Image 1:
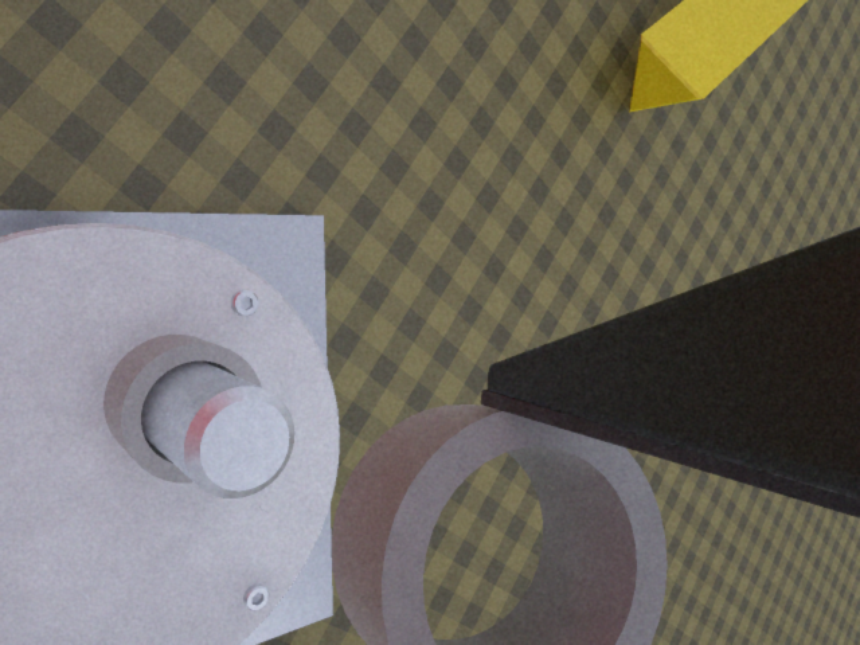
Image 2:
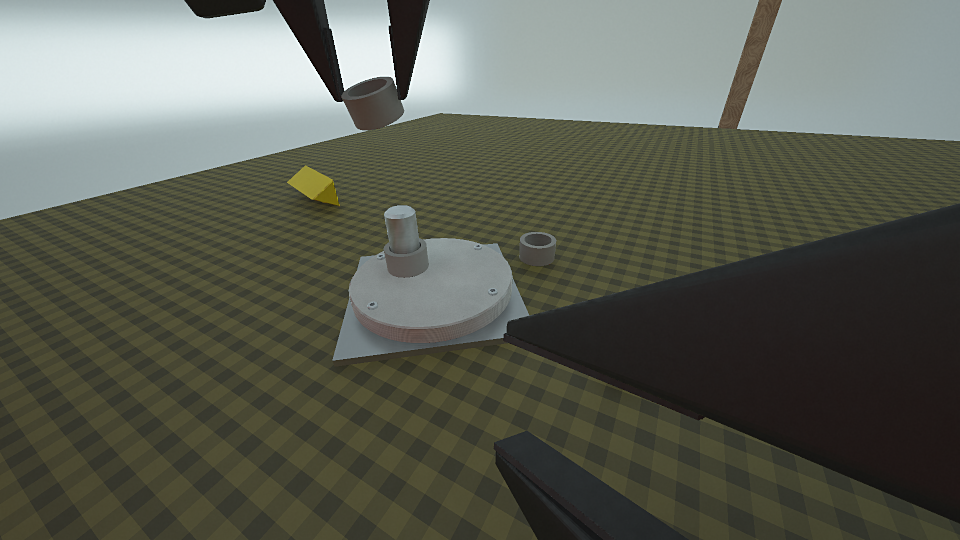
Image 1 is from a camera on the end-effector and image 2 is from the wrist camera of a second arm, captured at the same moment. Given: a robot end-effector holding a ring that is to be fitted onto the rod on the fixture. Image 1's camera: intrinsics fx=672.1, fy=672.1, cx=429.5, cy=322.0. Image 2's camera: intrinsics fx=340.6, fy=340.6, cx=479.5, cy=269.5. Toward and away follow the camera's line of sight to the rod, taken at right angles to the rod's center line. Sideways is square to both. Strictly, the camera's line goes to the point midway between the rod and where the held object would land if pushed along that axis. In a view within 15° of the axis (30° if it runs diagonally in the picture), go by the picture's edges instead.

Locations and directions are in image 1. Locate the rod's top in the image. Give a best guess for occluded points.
(246, 445)
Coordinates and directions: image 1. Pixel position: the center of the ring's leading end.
(458, 536)
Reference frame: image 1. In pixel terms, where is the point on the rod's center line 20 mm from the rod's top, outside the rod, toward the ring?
(297, 478)
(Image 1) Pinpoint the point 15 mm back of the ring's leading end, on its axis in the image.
(529, 567)
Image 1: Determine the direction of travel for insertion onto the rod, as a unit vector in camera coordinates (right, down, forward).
[-0.60, -0.10, 0.80]
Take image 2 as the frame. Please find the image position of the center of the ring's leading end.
(380, 118)
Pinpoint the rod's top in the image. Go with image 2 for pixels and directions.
(399, 209)
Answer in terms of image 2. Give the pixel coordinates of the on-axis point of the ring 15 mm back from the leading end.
(368, 90)
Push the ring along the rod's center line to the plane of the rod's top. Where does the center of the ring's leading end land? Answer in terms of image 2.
(395, 208)
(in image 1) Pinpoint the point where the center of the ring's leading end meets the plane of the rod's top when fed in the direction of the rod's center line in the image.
(263, 426)
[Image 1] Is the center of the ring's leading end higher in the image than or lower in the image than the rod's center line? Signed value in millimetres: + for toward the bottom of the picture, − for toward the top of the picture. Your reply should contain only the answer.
-4.1
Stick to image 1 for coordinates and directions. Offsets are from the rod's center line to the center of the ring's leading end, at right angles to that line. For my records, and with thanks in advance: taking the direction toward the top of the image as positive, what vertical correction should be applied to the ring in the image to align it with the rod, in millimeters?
-4.1 mm
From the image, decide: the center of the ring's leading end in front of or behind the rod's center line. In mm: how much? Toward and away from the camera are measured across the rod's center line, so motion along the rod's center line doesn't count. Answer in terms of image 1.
behind, 0.8 mm
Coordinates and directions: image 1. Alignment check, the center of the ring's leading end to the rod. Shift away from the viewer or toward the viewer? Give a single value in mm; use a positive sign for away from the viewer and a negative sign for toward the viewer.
-0.8
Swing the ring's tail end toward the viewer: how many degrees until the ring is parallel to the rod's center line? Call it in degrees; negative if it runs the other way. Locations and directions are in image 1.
-18.1
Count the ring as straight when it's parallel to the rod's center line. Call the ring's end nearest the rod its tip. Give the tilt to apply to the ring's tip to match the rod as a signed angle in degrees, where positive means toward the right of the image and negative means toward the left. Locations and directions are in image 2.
-13.8°
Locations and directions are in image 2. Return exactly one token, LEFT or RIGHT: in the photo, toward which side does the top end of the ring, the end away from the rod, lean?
LEFT
